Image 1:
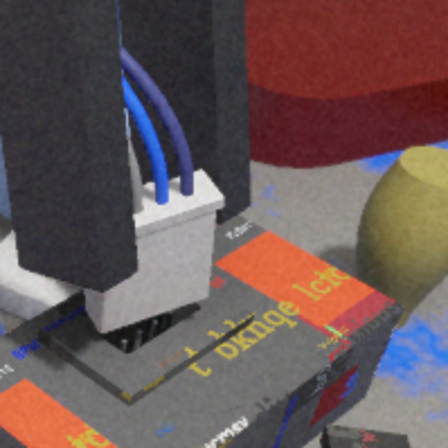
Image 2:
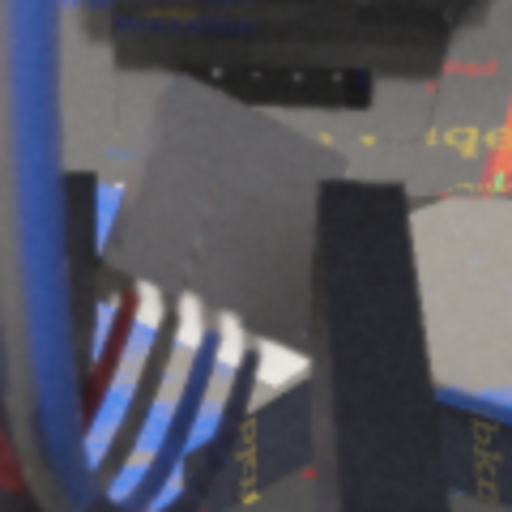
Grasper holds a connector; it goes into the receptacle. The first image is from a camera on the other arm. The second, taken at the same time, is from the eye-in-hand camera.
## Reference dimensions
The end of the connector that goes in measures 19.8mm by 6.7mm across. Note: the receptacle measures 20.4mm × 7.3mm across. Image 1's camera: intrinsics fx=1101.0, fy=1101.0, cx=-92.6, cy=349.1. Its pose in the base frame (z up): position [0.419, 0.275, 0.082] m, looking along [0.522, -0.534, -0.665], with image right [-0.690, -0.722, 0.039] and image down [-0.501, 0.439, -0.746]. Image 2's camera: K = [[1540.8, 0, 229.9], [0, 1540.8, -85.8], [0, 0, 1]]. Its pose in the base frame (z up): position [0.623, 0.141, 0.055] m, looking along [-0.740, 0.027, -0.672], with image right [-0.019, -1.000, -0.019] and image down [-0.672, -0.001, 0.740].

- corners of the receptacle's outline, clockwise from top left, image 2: (178, 62), (378, 69), (371, 110), (178, 104)
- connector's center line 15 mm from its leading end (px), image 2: (214, 254)
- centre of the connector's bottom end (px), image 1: (146, 303)
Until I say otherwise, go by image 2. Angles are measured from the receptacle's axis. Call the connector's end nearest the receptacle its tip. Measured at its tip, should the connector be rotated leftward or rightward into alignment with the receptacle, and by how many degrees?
Leftward, 14°
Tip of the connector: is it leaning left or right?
Right.
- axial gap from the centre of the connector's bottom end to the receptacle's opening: 5 mm
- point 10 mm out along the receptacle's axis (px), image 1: (160, 274)
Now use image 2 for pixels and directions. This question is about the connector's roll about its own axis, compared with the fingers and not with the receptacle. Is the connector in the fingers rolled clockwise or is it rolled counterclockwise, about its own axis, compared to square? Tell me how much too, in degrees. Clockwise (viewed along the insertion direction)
24 degrees clockwise
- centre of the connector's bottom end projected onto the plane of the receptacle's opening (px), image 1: (140, 326)
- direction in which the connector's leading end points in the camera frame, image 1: [0.14, 0.63, 0.76]
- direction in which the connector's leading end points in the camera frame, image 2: [0.25, -0.71, 0.66]
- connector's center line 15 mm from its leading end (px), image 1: (148, 240)
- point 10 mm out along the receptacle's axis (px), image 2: (277, 169)
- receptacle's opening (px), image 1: (149, 320)
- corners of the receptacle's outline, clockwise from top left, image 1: (94, 333), (170, 287), (202, 307), (127, 355)
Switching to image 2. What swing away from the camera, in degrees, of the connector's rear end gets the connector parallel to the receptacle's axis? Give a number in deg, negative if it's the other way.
1
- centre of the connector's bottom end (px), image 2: (252, 128)
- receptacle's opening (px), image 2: (276, 87)
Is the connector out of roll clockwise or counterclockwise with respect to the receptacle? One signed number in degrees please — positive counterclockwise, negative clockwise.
-24
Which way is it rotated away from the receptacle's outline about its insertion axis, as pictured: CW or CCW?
CW
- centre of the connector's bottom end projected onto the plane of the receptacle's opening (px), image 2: (253, 86)
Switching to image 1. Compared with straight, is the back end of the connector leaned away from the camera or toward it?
Toward the camera
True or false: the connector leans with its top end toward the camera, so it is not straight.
True
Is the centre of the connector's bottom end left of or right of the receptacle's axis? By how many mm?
1 mm left
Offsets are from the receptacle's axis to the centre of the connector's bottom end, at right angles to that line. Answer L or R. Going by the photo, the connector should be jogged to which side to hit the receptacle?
R
